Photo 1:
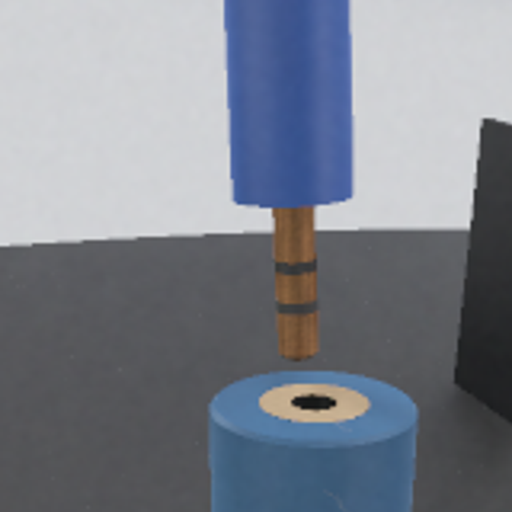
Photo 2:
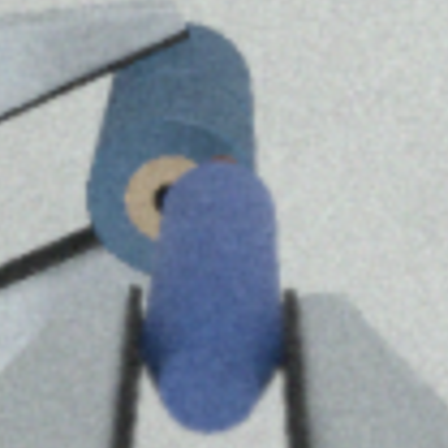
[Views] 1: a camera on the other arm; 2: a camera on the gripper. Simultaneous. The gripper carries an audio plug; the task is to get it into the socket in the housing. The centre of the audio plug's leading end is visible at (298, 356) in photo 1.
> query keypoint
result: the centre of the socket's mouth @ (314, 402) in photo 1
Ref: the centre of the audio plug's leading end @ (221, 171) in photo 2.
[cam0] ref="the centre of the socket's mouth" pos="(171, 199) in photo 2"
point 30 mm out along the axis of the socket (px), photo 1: (327, 32)
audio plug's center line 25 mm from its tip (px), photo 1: (288, 65)
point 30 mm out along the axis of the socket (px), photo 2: (159, 332)
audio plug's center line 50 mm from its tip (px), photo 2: (209, 384)
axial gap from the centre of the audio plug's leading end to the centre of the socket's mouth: 2 mm
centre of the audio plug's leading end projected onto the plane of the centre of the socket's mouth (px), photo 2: (222, 164)
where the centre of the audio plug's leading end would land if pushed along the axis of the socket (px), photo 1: (298, 378)
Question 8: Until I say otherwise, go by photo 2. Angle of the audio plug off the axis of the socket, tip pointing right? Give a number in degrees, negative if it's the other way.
1
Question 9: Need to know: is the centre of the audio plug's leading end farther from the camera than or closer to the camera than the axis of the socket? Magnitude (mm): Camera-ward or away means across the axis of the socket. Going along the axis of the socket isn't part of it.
closer, 4 mm
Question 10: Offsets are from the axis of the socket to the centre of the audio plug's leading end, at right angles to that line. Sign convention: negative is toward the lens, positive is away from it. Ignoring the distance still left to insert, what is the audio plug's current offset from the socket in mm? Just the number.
-4
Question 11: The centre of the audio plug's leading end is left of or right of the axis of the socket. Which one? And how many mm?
right, 5 mm
